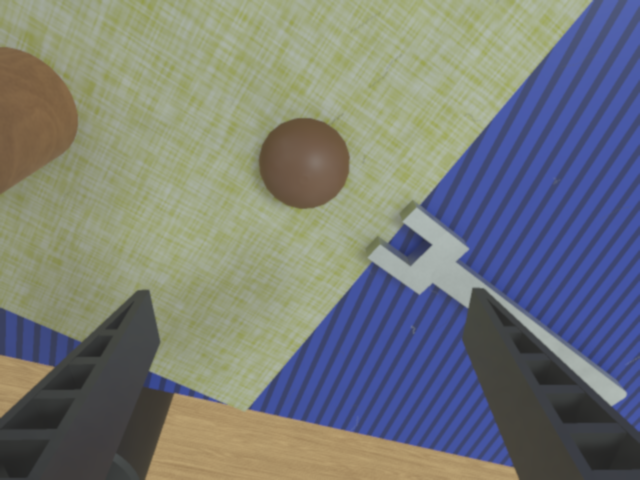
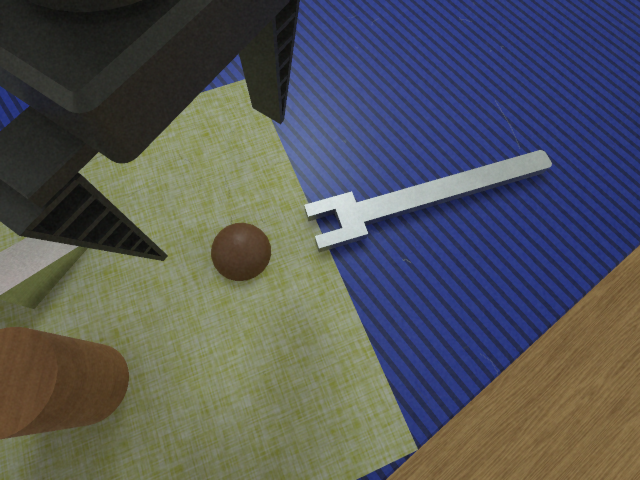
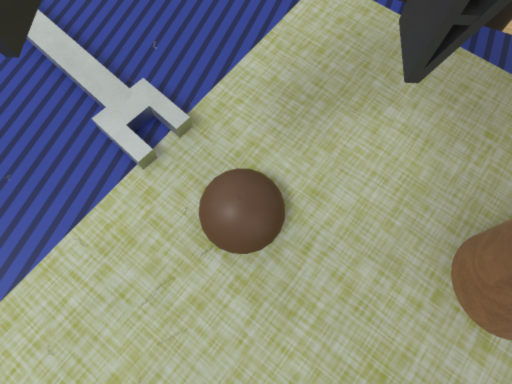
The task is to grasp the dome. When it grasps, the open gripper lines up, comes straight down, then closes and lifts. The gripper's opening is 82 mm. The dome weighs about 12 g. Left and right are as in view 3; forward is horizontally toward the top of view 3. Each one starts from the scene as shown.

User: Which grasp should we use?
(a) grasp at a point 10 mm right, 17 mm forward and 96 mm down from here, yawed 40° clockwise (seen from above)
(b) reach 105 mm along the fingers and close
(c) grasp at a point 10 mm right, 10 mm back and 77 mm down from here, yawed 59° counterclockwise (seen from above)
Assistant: (b)

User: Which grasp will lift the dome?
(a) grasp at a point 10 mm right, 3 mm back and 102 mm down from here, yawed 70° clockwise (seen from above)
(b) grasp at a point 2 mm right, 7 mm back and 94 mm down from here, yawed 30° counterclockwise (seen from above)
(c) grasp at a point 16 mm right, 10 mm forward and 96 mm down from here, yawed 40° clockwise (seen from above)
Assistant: (a)

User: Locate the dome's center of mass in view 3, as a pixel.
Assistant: [241, 206]

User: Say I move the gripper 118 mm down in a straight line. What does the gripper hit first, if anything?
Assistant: The table
